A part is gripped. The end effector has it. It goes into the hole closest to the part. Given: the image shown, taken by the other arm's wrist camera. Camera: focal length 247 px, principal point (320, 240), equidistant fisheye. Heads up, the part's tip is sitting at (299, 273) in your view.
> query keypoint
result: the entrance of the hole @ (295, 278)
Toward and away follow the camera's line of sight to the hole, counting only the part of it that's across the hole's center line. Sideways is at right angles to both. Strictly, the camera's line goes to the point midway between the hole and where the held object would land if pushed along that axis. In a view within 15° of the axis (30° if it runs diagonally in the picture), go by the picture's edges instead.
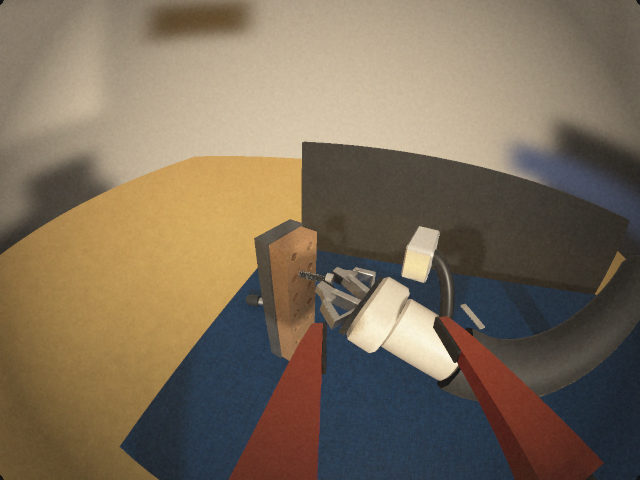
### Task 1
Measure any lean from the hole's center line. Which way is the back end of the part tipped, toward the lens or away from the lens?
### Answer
Away from the lens
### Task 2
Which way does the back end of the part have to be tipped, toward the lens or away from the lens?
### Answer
Toward the lens
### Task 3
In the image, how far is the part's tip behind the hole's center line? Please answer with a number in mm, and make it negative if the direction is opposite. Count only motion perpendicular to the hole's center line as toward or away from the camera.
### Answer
+2
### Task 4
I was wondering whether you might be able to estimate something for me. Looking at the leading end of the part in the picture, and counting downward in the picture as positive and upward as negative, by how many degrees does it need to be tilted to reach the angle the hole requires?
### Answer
-11°
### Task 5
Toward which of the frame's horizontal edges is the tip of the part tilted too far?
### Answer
Toward the bottom edge
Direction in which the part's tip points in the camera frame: [-0.96, -0.18, 0.23]
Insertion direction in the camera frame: [-0.83, -0.30, 0.47]
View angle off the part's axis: 74 deg
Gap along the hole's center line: 1 mm
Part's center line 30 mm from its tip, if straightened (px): (323, 284)
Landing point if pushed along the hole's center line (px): (298, 273)
